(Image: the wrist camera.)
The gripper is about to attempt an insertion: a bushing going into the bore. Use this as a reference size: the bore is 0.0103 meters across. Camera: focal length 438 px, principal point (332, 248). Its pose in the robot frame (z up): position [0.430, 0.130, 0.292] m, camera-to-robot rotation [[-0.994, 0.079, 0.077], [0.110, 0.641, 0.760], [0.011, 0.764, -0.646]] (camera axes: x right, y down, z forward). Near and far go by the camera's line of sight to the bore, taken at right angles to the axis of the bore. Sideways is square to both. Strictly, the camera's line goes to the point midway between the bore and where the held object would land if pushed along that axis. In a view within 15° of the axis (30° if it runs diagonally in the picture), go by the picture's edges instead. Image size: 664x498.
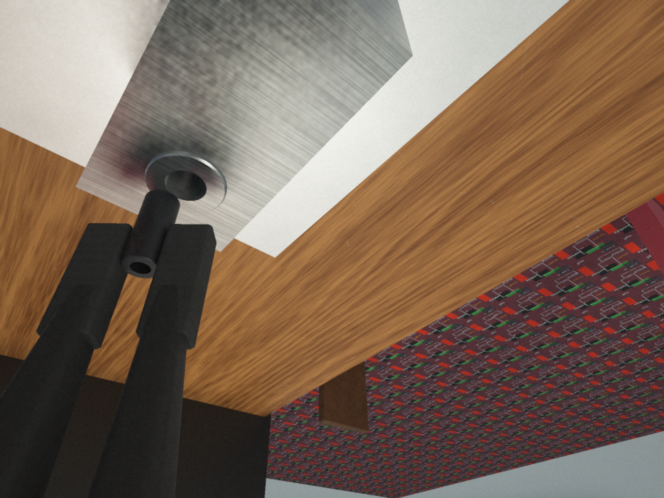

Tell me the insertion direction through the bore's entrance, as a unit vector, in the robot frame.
[0.00, 0.00, -1.00]
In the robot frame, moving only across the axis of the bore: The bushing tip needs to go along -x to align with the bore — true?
yes
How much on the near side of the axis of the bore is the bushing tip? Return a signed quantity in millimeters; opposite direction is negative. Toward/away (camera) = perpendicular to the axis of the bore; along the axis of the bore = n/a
-5
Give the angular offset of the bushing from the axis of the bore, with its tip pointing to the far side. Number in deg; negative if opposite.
-2
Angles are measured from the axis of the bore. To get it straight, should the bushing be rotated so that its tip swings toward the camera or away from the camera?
Away from the camera
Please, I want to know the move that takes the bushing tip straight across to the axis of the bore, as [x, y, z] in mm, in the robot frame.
[-6.0, -1.7, 0.0]
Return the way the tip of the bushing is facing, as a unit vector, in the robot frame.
[-0.01, -0.03, -1.00]
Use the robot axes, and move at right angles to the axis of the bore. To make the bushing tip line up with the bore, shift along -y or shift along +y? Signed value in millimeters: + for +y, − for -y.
-2
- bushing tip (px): (162, 202)
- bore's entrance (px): (185, 186)
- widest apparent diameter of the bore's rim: 43 px
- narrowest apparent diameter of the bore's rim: 29 px
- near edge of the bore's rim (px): (190, 172)
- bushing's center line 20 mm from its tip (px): (141, 265)
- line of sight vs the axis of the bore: 45 deg
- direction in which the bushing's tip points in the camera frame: [0.00, -0.78, 0.62]
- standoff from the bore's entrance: 3 mm
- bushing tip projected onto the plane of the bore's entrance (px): (165, 193)
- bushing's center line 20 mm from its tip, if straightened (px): (141, 264)
